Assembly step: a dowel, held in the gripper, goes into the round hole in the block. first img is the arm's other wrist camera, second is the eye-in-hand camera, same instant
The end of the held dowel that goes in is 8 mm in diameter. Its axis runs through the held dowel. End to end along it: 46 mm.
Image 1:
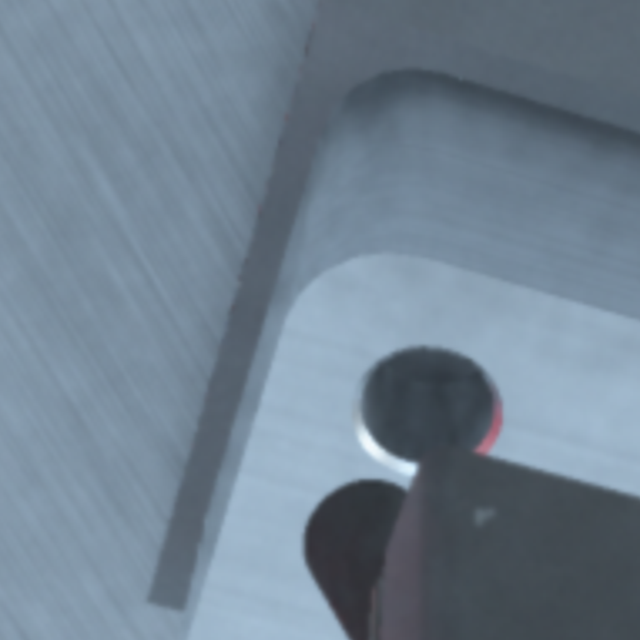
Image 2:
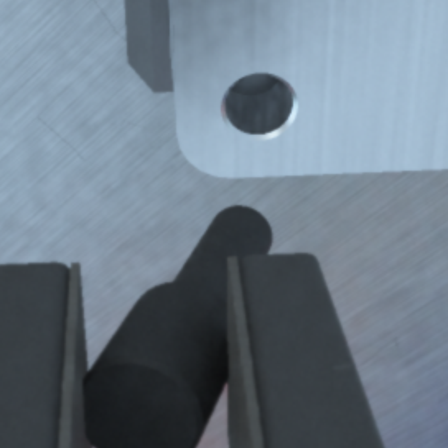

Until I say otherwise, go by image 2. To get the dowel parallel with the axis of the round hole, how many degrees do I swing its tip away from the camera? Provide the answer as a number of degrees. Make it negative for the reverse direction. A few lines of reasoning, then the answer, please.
Tip at (242, 233)
30 mm back along its center line: (182, 338)
If it were straight, that would be at (265, 395)
The difference has a component of 56.7 px toward the camera
At about 7.33 px/mm, that's 56.7 / 7.33 = 7.7 mm
Its rear end leans asin(7.7 / 30) = 15° that way, so its tip points away from the camera
So: -15
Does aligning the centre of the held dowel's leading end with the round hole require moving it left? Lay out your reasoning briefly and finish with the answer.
Tip at (242, 233), round hole at (259, 107)
Gap along the axis ≈ 24.6 mm
Pushed straight in, it lands at (227, 135)
Its miss has a component of 35.6 px left
Scale that way ≈ 7.13 px/mm
Offset = 35.6 / 7.13 = 5.0 mm
So: no
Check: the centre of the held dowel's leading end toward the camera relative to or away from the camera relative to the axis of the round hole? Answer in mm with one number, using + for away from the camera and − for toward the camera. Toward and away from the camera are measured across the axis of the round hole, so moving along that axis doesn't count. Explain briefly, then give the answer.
Image 2: tip at (242, 233), round hole at (259, 107)
Image 1: tip at (364, 536), round hole at (427, 412)
Let g be the gap along the axis, d the offset away from image 2's camera, and s the offset to the right in image 2
s ≈ -5.0 mm
In image 2 it looks 15.0 mm out along the axis: 0.49 g + 0.87 d + 0.03 s = 15.0
In image 1 it looks -3.2 mm across the axis (right is positive): -1.0 d - 0.06 s = -3.2
Solving: g = 24.7 mm, d = 3.5 mm
So: 3.5
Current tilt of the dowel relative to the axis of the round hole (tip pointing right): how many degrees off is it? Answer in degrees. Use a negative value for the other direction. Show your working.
Tip at (242, 233)
30 mm back along its center line: (182, 338)
If it were straight, that would be at (265, 395)
The difference has a component of 71.7 px left
At about 9.66 px/mm, that's 71.7 / 9.66 = 7.4 mm
Its rear end leans asin(7.4 / 30) = 14° that way, so its tip points right
So: 14
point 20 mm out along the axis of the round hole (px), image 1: (413, 569)
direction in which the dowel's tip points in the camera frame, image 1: [-0.29, -0.33, 0.90]
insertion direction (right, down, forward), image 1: [0.00, -0.53, 0.85]
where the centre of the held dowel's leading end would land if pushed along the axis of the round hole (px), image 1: (386, 344)
